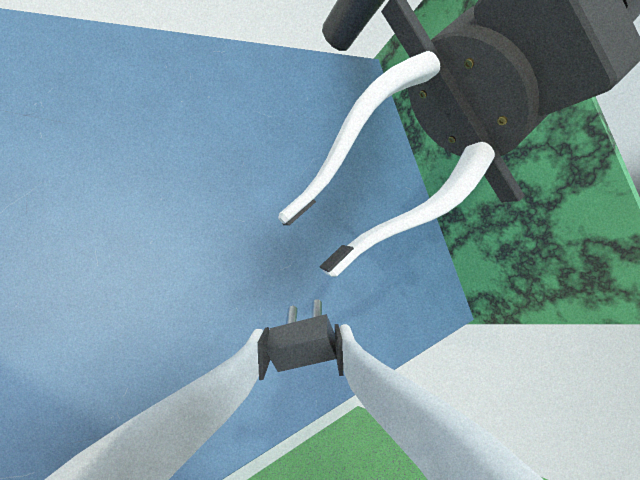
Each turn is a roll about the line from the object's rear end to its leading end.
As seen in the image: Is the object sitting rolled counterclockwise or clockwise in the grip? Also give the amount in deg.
16° counterclockwise
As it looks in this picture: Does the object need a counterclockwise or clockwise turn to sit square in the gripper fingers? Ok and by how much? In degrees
16° clockwise
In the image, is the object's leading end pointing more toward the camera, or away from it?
away
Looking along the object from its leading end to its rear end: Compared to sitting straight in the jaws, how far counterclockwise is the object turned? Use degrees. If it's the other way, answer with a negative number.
-16
